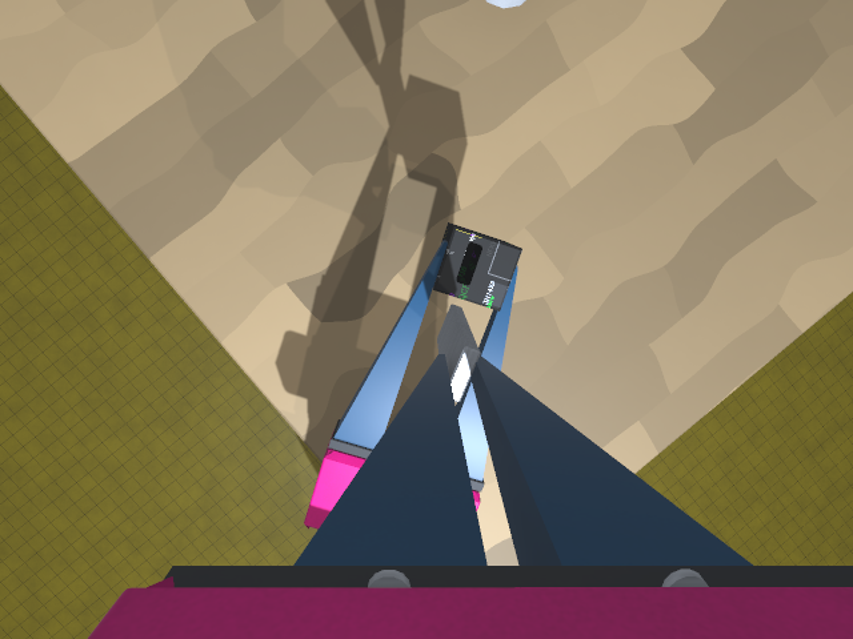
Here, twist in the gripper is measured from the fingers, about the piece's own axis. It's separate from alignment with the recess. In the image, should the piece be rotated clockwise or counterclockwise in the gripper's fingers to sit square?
counterclockwise
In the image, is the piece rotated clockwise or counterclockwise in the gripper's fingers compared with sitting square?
clockwise
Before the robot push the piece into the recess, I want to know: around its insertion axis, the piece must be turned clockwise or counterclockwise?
Counterclockwise
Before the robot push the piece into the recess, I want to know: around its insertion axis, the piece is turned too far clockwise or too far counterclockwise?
Too far clockwise
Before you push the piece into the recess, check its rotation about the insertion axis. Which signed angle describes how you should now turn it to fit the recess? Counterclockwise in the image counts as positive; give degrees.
+3°
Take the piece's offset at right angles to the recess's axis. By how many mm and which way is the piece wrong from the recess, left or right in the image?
10 mm left
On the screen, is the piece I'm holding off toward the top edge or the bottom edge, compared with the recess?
bottom
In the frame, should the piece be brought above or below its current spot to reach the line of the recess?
Above
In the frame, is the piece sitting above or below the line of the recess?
Below
